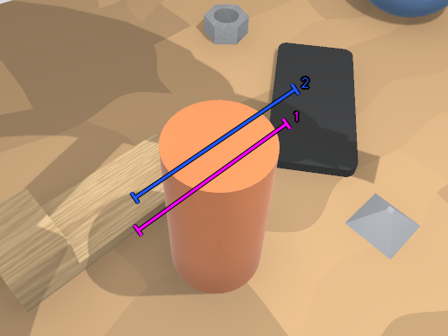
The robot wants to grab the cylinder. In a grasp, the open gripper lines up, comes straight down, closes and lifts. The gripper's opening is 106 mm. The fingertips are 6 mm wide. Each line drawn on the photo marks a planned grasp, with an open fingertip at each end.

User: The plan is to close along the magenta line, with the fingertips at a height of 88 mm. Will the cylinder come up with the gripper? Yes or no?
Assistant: Yes
